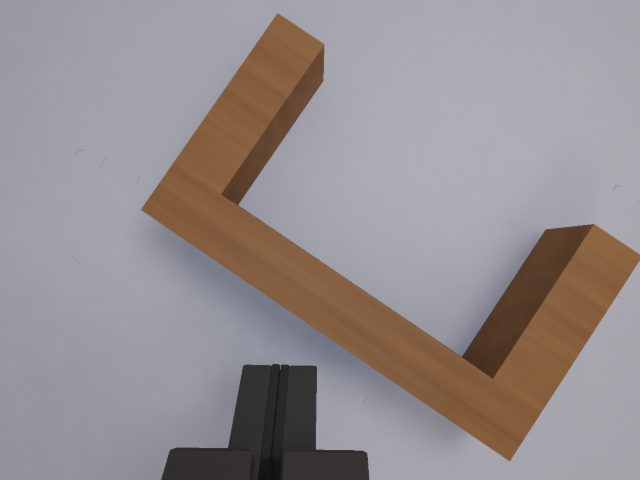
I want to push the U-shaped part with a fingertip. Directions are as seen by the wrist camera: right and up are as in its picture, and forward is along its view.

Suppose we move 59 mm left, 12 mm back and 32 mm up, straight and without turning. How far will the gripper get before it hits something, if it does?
All the way

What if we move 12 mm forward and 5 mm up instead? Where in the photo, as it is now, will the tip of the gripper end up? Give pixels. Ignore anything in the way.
(285, 354)

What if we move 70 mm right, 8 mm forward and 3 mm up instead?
(512, 367)

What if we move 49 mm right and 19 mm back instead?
(478, 412)

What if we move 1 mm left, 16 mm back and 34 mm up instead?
(271, 269)
